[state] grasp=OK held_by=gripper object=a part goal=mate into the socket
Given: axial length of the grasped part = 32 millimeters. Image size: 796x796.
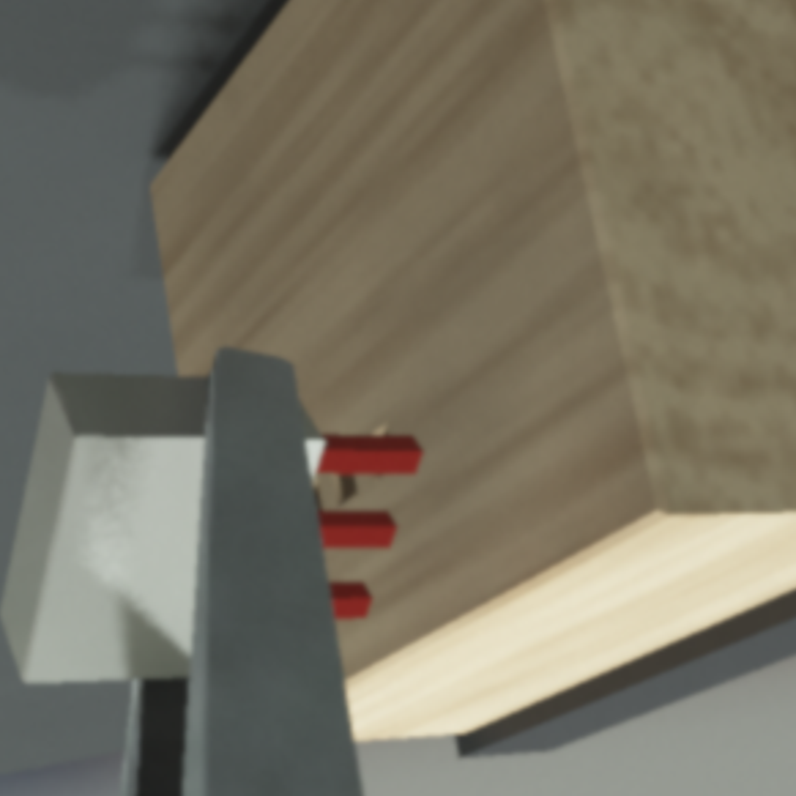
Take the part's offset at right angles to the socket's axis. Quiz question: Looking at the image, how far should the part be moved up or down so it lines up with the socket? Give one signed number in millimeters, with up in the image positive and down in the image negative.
+4.8 mm

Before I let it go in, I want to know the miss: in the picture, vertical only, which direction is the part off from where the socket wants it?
Down

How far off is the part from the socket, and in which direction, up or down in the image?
4.8 mm down

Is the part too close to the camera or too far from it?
Too close

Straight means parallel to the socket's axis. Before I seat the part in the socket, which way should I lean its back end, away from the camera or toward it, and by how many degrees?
Toward the camera, by 2 degrees.

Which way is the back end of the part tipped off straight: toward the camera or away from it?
The back end is tipped away from the camera.

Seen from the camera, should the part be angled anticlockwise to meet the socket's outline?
No

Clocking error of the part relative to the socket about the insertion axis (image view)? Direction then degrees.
CCW 35 deg

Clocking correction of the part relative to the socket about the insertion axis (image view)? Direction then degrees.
CW 35 deg
